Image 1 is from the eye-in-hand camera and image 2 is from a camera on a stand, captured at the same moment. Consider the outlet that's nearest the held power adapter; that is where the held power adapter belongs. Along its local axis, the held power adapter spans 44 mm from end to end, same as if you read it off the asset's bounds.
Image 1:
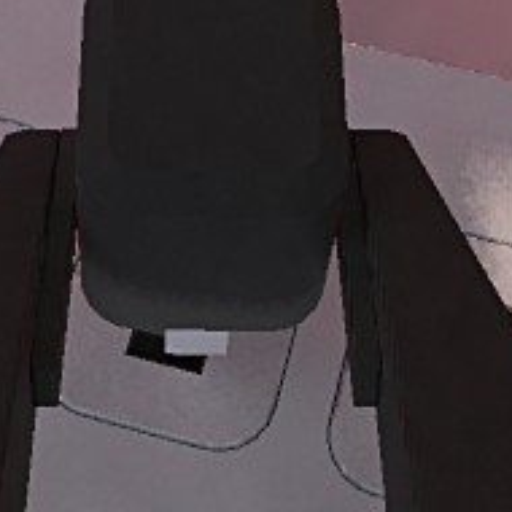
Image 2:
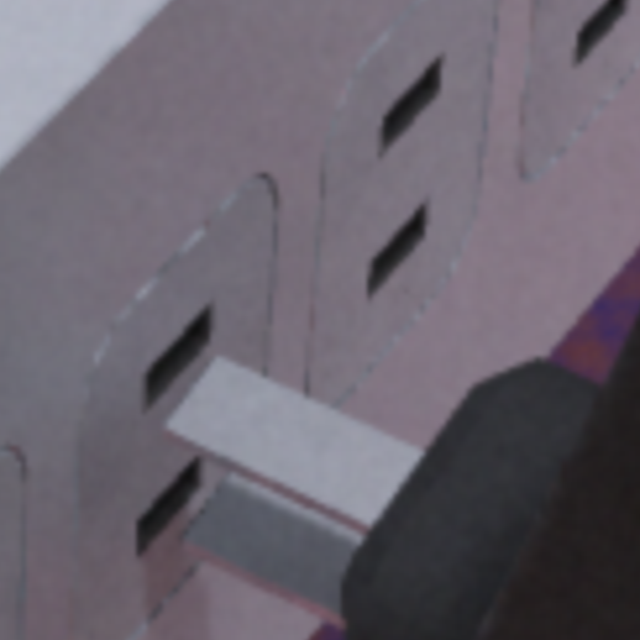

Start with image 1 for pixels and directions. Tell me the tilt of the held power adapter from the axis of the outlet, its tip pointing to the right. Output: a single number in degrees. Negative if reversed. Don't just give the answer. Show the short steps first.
Tip at (195, 292)
30 mm back along its center line: (206, 149)
If it were straight, that would be at (194, 151)
The difference has a component of 12.8 px to the right
At about 10.76 px/mm, that's 12.8 / 10.76 = 1.2 mm
Its tail end leans asin(1.2 / 30) = 2° that way, so its tip points to the left
Final answer: -2

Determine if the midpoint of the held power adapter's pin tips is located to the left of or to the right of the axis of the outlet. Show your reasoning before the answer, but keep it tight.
Tip at (195, 292), outlet at (184, 294)
Gap along the axis ≈ 2.5 mm
Pushed straight in, it lands at (195, 301)
Its miss has a component of 11.4 px to the right
Scale that way ≈ 9.24 px/mm
Offset = 11.4 / 9.24 = 1.2 mm
Final answer: Right

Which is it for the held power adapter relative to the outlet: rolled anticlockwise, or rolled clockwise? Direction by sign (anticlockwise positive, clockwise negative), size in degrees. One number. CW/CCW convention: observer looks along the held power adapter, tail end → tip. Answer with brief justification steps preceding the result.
Across its tip, its midline runs from (166, 291) to (225, 292)
Matched to the outlet, that would run from (167, 284) to (224, 299)
So it's rolled about 15° anticlockwise
Final answer: 15

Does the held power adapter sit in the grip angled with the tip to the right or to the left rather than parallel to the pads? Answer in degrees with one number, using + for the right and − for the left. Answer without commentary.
-2
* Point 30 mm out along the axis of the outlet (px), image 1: (181, 156)
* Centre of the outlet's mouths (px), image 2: (173, 431)
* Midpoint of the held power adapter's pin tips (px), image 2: (195, 452)
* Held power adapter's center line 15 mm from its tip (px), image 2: (397, 548)
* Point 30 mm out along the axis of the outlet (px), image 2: (590, 609)
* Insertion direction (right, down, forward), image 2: [-0.84, -0.36, 0.41]
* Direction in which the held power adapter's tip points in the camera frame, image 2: [-0.81, -0.39, 0.43]
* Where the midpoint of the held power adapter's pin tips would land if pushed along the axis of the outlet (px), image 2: (162, 438)
